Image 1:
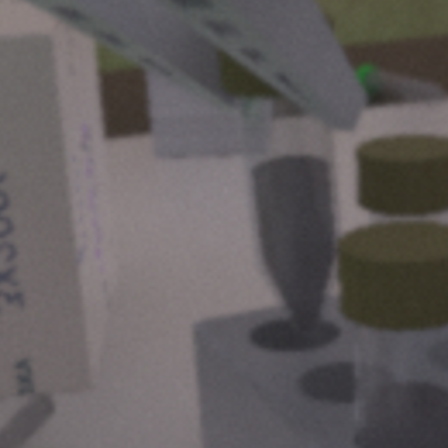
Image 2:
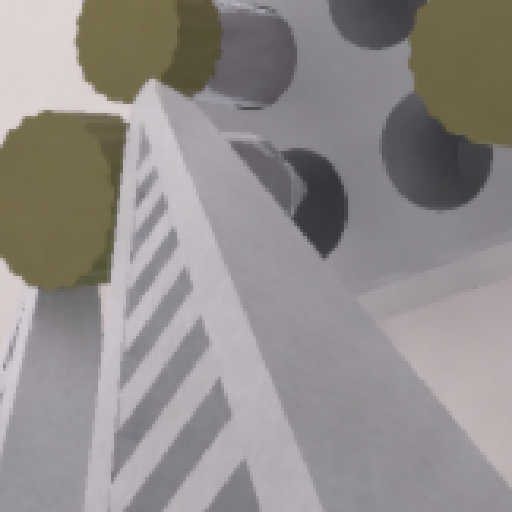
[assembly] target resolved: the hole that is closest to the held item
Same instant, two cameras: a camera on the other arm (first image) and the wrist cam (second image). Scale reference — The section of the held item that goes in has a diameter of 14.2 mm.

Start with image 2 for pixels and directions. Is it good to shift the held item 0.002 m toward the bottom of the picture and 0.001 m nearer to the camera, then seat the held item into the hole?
No. Tilt the held item's rear end 3° toward the top of the picture and 3° further from the camera, pivoting on its tip. Then make that move, and slide it straight in.
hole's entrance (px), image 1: [294, 334]
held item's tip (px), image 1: [307, 330]
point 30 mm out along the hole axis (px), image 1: [284, 156]
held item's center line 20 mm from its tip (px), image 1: [295, 216]
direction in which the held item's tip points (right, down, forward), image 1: [0.09, 0.91, 0.41]
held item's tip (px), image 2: [294, 188]
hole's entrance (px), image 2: [298, 205]
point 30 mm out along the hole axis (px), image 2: [159, 199]
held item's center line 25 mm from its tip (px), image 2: [190, 192]
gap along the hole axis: 0.000 m
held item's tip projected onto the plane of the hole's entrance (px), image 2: [295, 188]
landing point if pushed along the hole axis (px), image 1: [307, 332]
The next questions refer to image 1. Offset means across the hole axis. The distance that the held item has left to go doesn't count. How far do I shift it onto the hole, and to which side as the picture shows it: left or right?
2 mm to the left
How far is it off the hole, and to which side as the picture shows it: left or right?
2 mm to the right
